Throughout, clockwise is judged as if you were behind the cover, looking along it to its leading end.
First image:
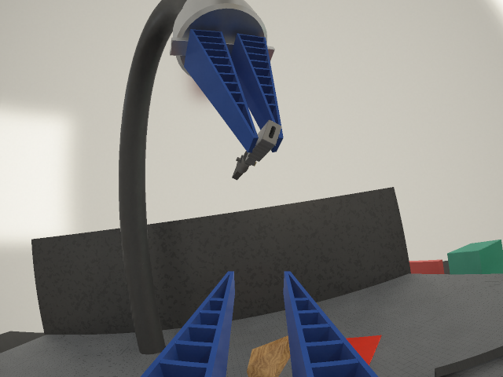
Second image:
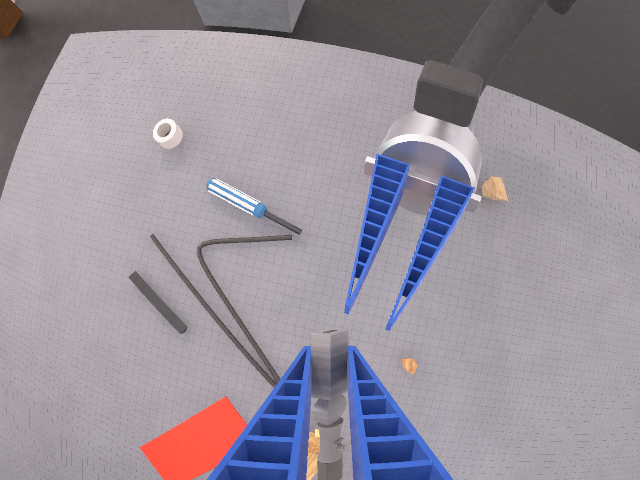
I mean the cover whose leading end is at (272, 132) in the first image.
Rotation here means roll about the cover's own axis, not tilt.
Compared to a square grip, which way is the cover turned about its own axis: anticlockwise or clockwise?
anticlockwise

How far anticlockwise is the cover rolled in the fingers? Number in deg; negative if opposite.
30
